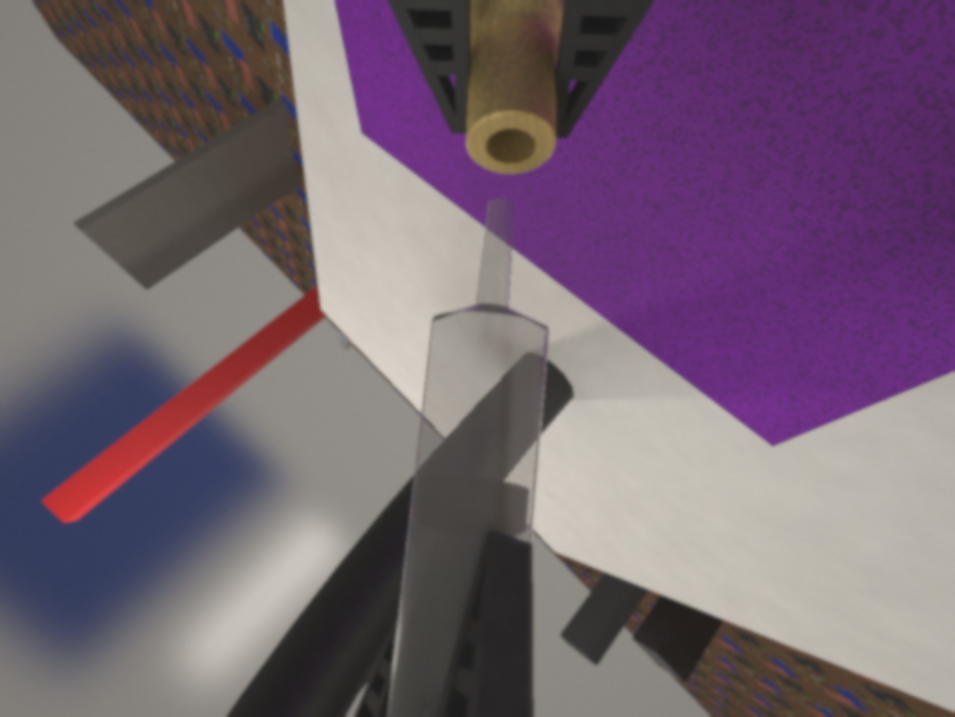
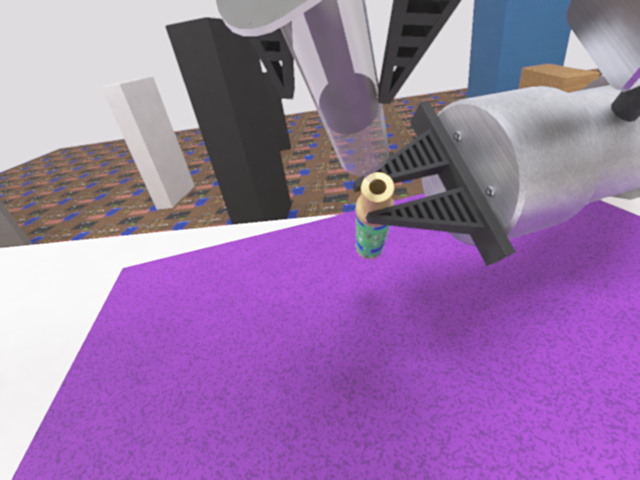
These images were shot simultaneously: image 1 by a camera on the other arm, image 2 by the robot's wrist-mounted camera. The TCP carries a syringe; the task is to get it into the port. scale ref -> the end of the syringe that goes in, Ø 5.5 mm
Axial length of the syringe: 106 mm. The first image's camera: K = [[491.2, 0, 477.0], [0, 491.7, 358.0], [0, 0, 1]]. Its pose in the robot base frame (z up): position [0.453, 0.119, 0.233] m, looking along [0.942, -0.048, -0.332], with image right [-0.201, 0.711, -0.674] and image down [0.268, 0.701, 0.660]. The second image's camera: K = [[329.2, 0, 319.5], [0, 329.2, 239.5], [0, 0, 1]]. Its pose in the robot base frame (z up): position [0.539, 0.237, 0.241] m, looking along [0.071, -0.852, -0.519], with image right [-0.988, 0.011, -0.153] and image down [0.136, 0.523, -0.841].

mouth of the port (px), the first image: (510, 146)
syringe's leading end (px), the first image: (501, 204)
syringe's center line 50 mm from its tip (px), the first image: (472, 509)
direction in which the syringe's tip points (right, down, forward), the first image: [0.10, -0.99, 0.12]
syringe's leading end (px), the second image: (371, 178)
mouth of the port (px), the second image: (377, 186)
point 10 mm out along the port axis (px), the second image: (379, 176)
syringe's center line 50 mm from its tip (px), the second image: (348, 101)
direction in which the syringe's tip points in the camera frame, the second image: [0.28, 0.29, 0.92]
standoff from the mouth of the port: 8.9 mm
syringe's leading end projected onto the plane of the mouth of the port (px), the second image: (370, 186)
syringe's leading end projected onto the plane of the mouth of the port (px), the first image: (503, 159)

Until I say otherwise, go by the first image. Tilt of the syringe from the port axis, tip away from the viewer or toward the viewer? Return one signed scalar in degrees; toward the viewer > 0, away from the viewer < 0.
9

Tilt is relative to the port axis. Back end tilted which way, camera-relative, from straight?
Away from the camera.

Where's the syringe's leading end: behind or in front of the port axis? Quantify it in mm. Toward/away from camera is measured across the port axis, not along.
behind, 3.1 mm
